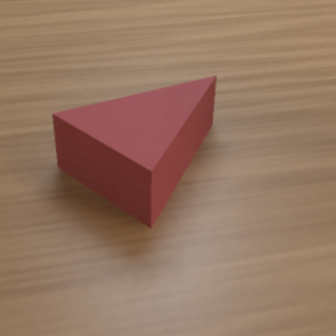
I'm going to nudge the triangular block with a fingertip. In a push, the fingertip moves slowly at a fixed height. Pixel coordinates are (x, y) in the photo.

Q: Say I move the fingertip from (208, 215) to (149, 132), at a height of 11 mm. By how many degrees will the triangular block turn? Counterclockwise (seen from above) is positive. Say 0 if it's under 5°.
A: 0
